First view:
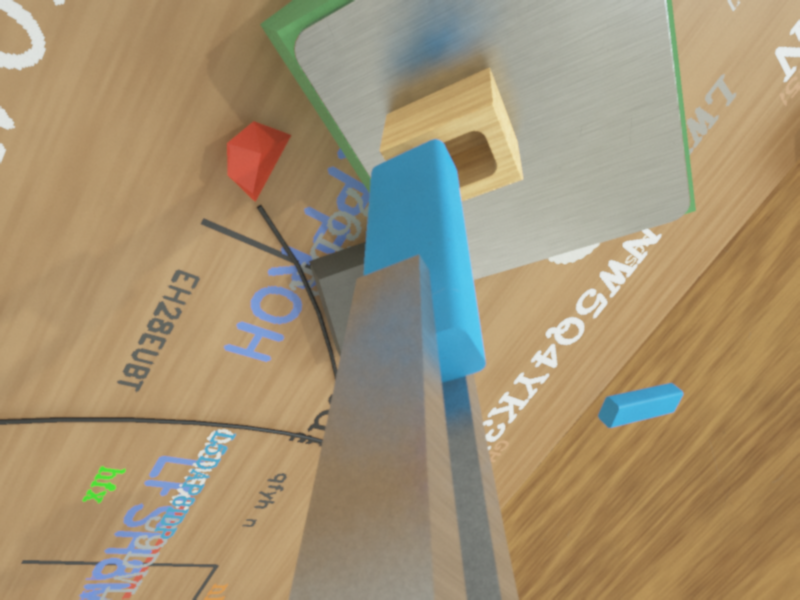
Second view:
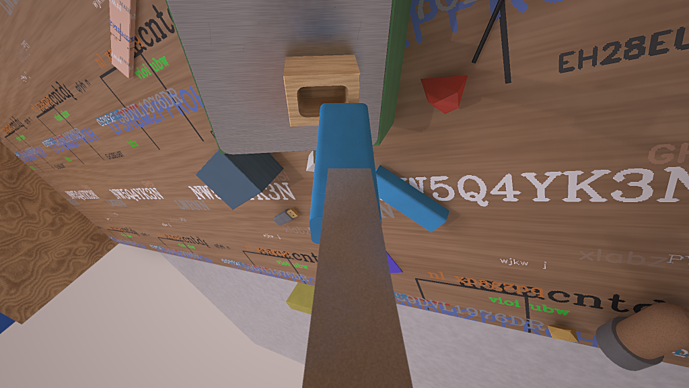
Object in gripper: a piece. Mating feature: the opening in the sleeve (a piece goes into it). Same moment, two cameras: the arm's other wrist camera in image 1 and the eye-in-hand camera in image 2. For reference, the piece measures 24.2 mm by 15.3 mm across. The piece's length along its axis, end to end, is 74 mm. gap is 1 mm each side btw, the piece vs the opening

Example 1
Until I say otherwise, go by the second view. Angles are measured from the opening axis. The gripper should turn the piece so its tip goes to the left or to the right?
So the tip goes to the left.
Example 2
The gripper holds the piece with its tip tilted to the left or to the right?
The tip is tilted to the right.
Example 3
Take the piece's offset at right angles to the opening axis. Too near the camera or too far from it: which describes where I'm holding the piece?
Too far from it.
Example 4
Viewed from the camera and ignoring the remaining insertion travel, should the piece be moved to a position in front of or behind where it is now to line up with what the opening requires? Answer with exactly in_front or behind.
in_front
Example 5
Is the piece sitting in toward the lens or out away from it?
out
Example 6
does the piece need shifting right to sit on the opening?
no
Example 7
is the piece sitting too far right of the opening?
yes
